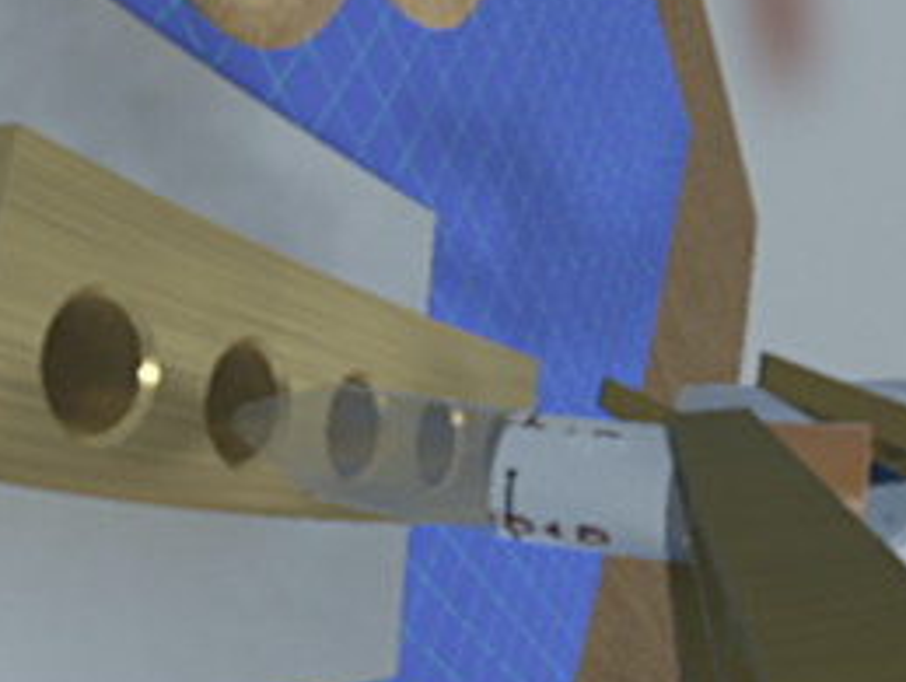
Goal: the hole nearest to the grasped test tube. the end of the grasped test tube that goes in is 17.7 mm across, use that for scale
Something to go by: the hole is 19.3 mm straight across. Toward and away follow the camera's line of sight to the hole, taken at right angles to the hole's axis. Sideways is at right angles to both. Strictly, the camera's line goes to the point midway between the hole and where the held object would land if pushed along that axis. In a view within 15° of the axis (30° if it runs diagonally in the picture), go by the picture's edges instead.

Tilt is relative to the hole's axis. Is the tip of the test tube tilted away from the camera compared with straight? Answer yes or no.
no

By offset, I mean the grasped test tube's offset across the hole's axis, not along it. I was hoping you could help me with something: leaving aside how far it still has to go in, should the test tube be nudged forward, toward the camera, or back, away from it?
back

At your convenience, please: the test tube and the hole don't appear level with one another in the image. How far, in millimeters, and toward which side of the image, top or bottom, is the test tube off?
Toward the bottom, 2.6 mm

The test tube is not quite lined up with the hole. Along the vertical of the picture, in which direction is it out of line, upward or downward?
Downward

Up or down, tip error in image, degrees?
Up 5°
